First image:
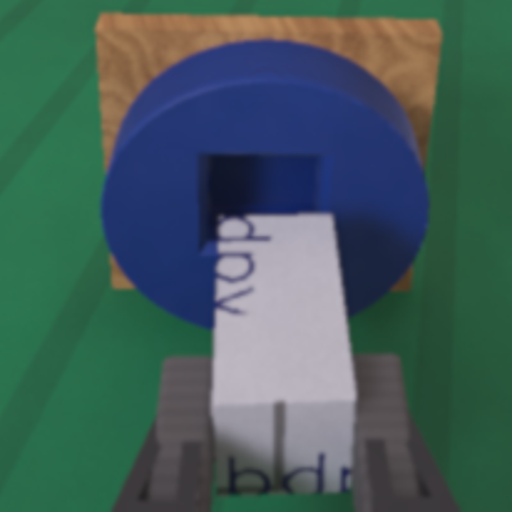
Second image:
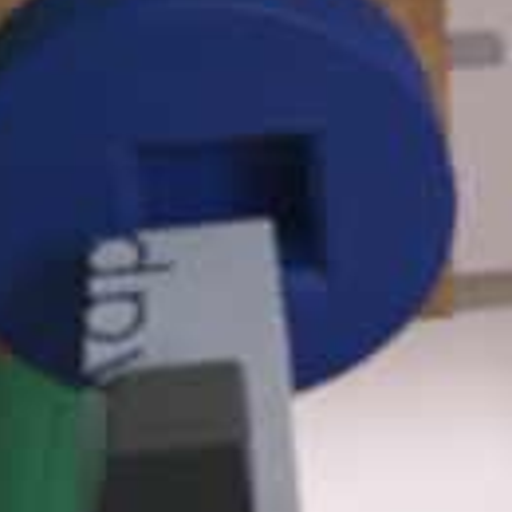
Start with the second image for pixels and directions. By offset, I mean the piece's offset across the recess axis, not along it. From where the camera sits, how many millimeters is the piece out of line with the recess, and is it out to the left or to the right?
3.6 mm, to the left
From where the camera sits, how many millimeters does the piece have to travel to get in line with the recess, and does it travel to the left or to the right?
3.6 mm, to the right
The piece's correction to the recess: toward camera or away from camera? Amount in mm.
Toward camera, 2.4 mm.
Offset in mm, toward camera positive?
-2.4 mm
